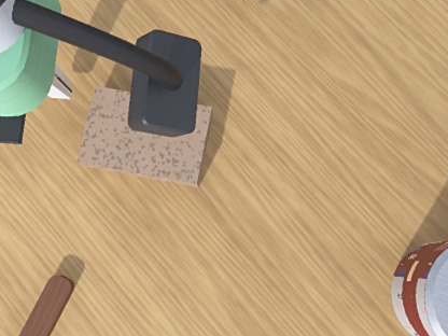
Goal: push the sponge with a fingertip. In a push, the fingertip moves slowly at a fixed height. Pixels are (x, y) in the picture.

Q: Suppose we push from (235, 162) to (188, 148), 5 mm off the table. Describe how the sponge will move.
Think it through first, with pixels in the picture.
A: In the picture, it goes mostly left.
The center of mass is at (147, 136).
The push's line passes through the center of mass.
Pushing left, through the center of mass, slides it with almost no turn.
Answer: It slides along with almost no turn.
